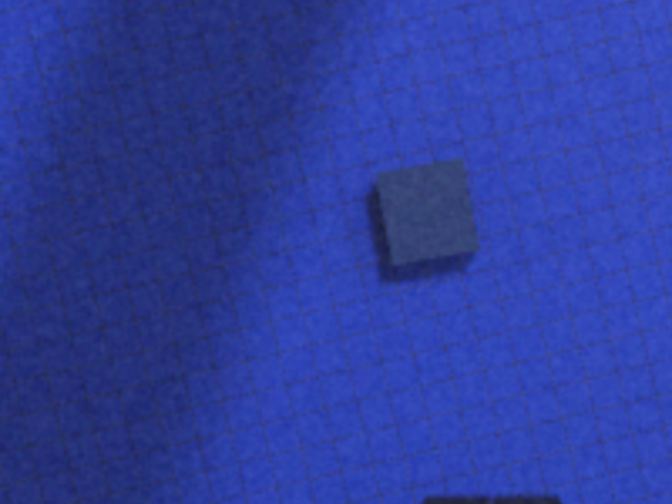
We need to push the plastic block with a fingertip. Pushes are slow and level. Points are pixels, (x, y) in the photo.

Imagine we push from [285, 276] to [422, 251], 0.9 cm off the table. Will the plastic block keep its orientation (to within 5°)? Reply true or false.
false
